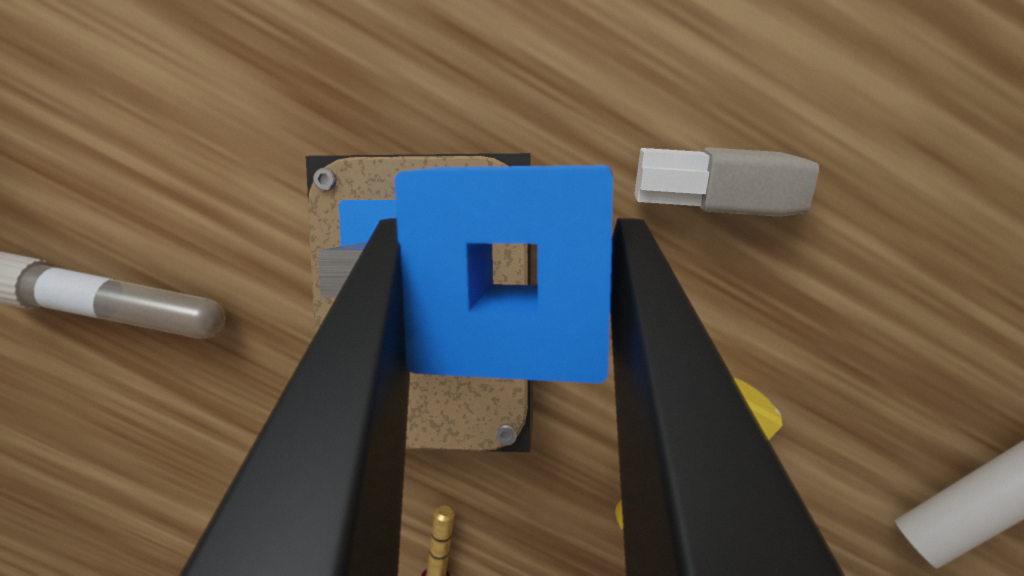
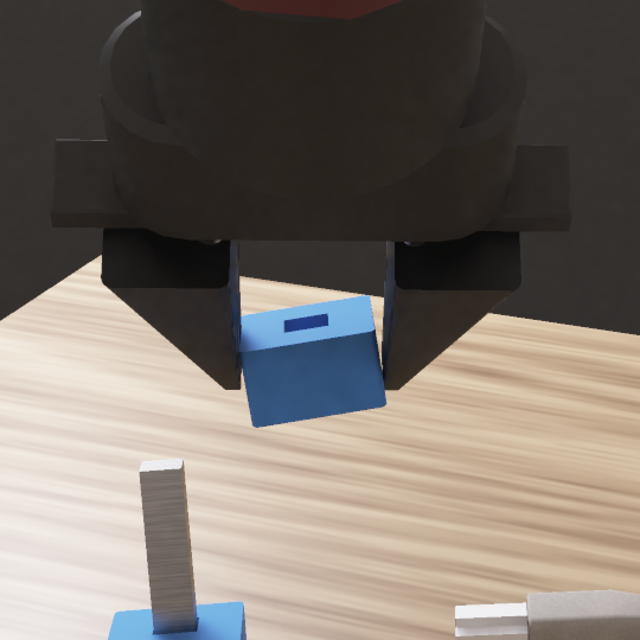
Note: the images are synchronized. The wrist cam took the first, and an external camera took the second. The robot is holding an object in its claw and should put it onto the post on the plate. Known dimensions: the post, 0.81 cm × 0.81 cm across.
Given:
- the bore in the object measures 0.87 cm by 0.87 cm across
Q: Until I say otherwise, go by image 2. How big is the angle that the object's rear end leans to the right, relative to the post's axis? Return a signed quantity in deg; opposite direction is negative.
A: -5
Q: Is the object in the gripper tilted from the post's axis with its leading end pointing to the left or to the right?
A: Right
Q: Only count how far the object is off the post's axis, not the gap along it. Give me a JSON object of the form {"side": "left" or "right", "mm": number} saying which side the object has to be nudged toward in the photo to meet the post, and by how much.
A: {"side": "left", "mm": 31.6}
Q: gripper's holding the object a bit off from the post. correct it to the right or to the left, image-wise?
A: to the left
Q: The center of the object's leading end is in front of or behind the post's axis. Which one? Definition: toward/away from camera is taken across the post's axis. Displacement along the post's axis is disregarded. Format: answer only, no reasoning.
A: Behind
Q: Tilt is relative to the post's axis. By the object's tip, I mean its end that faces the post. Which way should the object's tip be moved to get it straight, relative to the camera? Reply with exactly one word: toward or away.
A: toward
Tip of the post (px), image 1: (342, 274)
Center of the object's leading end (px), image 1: (521, 256)
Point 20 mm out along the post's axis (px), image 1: (286, 291)
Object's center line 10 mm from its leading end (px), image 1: (509, 269)
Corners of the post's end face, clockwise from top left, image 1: (318, 250), (364, 250), (366, 297), (320, 297)
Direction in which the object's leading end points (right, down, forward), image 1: [0.17, -0.24, 0.96]
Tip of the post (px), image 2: (161, 464)
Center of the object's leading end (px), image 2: (318, 397)
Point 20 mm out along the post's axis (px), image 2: (152, 364)
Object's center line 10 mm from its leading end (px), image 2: (310, 349)
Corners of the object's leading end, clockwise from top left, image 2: (253, 387), (381, 366), (387, 407), (252, 429)
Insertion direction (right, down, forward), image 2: [0.07, 0.98, 0.17]
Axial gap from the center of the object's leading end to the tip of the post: 10.1 mm
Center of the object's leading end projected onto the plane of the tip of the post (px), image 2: (322, 447)
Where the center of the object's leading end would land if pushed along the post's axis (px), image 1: (525, 250)
